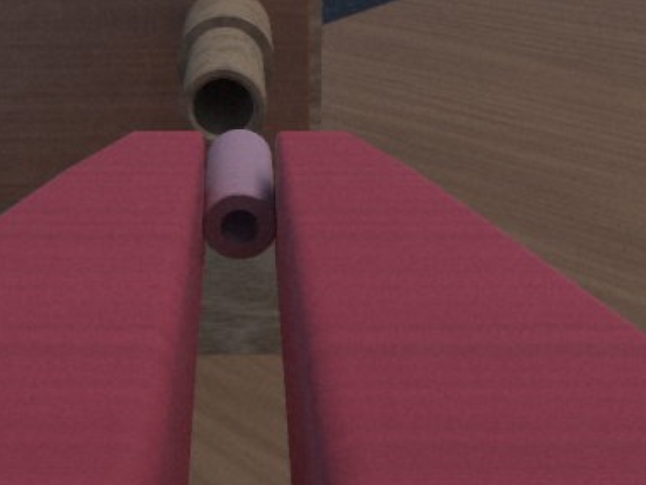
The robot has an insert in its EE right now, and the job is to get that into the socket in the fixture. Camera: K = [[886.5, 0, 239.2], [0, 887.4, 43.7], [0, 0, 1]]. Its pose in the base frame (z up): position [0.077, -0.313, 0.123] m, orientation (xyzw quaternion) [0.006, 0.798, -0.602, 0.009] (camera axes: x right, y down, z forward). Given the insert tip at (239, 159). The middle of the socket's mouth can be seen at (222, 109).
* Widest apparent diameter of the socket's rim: 61 px
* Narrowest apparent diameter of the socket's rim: 57 px
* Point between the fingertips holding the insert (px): (239, 190)
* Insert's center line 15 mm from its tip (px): (239, 214)
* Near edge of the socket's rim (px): (223, 79)
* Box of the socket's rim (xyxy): [192, 80, 253, 137]
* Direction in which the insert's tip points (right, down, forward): [0.00, -0.27, 0.96]
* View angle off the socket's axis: 20°
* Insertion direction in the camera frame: [0.00, -0.27, 0.96]
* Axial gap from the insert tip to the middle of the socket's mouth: 23.0 mm
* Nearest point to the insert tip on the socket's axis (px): (219, 172)
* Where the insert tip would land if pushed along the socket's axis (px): (239, 97)
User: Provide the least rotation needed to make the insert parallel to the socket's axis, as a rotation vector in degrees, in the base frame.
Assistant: [0, 0, 0]
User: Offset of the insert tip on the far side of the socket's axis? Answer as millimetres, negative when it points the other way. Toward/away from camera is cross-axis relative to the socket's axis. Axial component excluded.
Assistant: -1.9
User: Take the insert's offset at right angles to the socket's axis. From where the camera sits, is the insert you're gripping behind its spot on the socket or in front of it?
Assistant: In front
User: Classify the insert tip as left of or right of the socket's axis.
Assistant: Right
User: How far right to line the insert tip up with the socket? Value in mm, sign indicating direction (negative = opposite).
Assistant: -2.5
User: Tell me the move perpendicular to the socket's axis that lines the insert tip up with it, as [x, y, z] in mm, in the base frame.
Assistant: [2.5, 0.0, -1.8]
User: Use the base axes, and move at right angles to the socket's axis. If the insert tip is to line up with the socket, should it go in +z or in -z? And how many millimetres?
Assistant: -z, 1.8 mm
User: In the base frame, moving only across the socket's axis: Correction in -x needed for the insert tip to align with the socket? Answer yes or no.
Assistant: No
